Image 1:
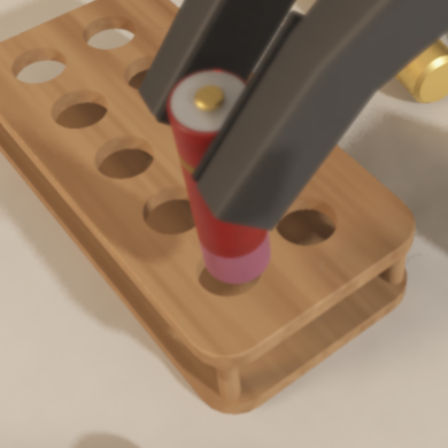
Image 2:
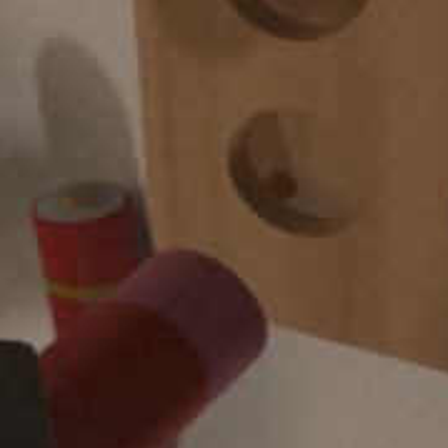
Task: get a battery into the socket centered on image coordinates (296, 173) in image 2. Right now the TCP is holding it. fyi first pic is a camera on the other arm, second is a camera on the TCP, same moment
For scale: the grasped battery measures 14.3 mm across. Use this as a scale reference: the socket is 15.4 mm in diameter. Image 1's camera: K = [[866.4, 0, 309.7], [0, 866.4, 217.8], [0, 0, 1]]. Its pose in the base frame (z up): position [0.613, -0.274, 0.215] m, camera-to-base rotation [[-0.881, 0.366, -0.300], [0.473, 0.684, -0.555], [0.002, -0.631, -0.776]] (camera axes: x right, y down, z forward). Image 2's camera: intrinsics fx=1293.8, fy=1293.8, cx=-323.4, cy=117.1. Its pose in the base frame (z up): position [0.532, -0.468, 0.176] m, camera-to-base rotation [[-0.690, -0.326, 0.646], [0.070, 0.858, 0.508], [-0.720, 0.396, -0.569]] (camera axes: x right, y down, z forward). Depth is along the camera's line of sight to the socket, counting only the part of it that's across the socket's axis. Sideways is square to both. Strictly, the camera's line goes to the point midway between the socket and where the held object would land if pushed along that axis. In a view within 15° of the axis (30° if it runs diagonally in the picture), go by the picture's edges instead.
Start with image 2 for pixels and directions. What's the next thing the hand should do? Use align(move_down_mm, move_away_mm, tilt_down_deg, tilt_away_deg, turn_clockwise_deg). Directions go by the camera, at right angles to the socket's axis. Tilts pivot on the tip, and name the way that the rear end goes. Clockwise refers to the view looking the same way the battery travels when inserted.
align(-3.1, -8.2, 1, -6, 0)
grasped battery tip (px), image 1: (237, 255)
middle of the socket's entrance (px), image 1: (229, 269)
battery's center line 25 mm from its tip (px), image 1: (225, 187)
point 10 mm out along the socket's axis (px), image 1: (226, 243)
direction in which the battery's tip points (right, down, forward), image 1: [0.02, 0.54, 0.84]
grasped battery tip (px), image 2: (204, 306)
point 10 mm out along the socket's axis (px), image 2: (253, 214)
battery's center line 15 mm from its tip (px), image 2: (119, 383)
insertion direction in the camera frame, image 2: [0.72, -0.40, 0.57]
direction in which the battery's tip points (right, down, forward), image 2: [0.76, -0.44, 0.48]
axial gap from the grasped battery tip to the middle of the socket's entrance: 16.3 mm
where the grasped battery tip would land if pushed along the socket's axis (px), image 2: (275, 236)
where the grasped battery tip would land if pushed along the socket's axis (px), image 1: (241, 298)

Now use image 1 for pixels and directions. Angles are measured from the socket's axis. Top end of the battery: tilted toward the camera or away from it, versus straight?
Toward

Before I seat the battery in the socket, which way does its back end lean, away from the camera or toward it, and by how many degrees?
Toward the camera, by 6 degrees.
